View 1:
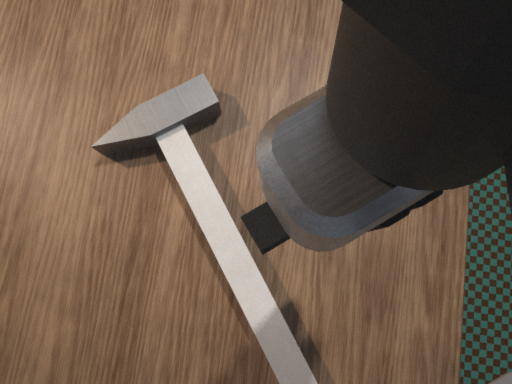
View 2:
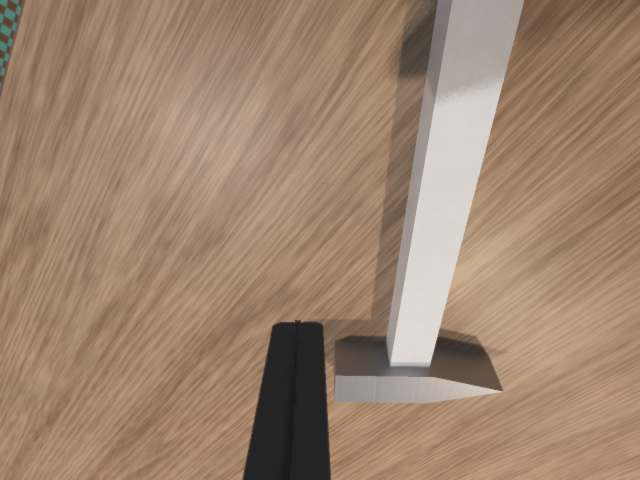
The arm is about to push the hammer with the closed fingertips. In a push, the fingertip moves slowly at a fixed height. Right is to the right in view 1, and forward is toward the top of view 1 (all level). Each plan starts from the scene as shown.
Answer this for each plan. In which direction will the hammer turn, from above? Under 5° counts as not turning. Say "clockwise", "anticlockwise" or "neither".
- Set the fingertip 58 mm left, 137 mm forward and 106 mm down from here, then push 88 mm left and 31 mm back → anticlockwise
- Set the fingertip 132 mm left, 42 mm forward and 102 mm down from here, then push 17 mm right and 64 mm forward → anticlockwise
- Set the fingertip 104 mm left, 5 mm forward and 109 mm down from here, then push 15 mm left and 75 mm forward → anticlockwise
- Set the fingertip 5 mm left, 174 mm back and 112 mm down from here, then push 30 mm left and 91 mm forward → neither
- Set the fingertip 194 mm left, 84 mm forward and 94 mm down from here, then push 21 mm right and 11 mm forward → neither
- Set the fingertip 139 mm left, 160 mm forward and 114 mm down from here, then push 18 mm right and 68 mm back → neither
